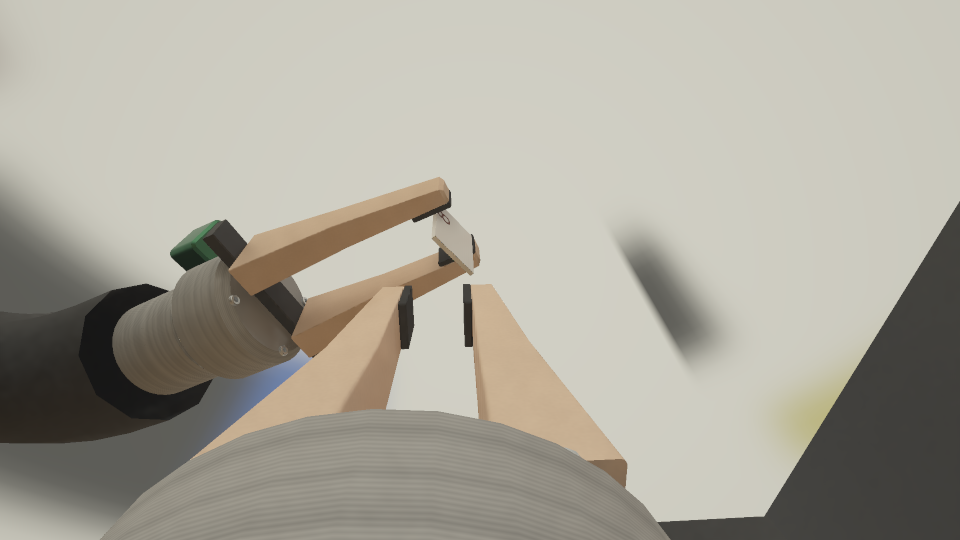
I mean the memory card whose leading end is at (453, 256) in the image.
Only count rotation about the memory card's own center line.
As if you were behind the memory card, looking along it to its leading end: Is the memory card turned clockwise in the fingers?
Yes
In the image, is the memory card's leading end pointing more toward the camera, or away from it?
Toward
